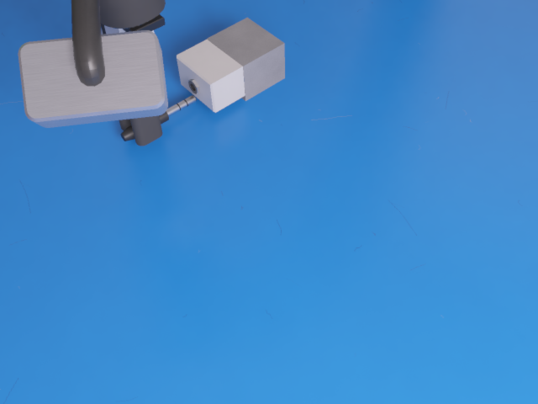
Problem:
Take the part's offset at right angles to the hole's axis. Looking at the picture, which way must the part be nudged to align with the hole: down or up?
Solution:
Up
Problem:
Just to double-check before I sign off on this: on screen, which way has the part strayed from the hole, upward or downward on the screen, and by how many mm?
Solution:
Downward, 8.5 mm
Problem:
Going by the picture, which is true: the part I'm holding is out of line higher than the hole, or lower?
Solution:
lower
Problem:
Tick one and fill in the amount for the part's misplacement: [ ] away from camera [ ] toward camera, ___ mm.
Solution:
Away from camera, 7.8 mm
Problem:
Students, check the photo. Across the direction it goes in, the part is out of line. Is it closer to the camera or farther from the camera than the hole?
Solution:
Farther
